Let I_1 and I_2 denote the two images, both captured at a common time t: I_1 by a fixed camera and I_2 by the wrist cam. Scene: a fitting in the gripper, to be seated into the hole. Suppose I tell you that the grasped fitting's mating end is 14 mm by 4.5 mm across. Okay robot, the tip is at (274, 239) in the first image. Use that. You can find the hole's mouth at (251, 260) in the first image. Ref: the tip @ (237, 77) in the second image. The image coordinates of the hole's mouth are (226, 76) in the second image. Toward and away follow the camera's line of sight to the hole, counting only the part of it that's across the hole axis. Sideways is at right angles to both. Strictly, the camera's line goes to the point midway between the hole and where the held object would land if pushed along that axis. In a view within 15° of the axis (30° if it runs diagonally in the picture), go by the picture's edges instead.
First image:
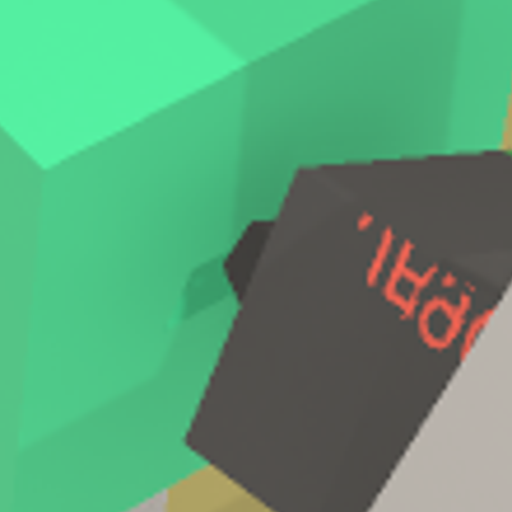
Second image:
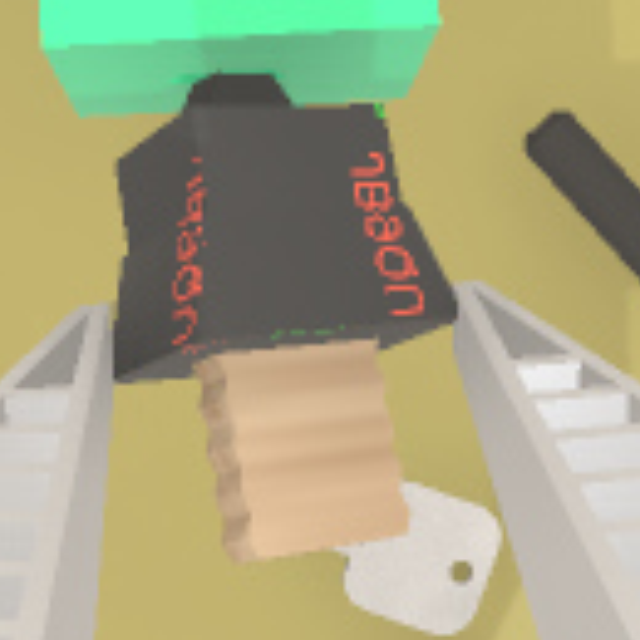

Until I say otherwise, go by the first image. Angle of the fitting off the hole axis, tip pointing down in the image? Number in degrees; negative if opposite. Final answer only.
+8
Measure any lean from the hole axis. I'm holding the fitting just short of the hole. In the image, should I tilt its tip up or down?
Up
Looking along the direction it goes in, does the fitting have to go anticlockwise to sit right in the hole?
Yes
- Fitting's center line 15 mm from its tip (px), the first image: (448, 360)
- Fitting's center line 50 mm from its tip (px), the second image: (315, 514)
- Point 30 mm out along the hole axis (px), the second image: (241, 337)
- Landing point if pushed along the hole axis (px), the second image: (237, 72)
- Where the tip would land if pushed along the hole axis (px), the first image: (269, 234)
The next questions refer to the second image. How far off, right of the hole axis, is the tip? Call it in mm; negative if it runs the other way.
+1
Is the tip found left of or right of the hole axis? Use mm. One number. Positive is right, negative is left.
+1
